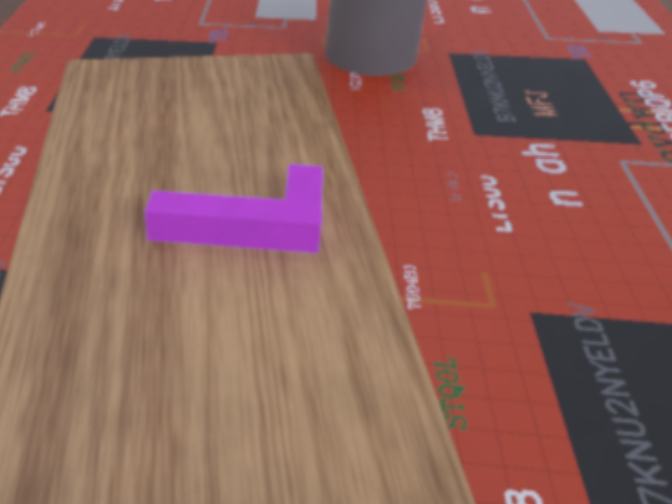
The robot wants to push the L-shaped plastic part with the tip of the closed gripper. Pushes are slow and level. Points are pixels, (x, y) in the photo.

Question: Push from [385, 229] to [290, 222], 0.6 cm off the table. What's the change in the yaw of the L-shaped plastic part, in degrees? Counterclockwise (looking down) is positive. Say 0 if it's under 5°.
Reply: 0
